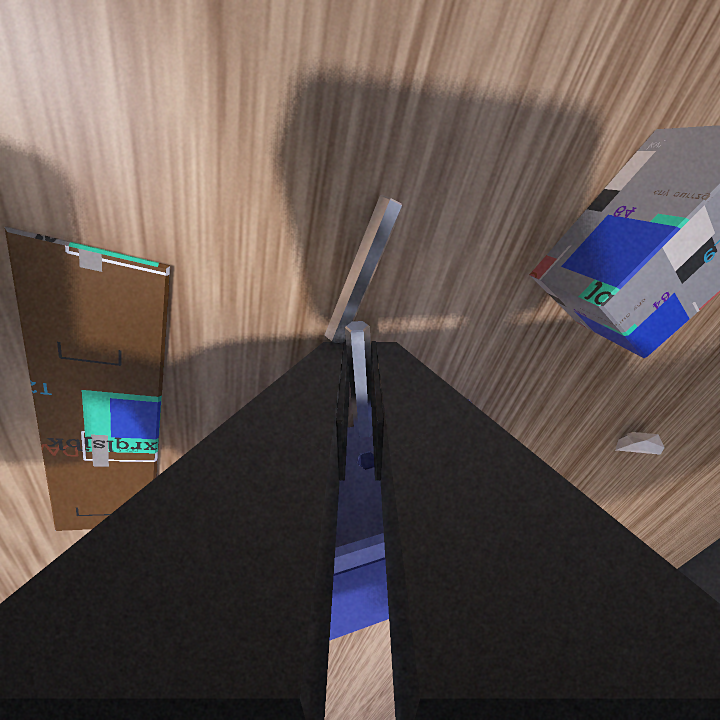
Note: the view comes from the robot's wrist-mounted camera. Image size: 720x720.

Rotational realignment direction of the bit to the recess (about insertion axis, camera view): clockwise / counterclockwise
counterclockwise
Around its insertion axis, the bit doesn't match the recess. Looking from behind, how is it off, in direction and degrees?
Clockwise by 15°
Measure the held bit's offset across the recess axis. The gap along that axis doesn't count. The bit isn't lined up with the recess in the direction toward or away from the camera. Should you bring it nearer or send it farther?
Nearer
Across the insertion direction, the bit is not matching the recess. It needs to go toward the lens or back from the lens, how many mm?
Toward the lens, 6.0 mm.
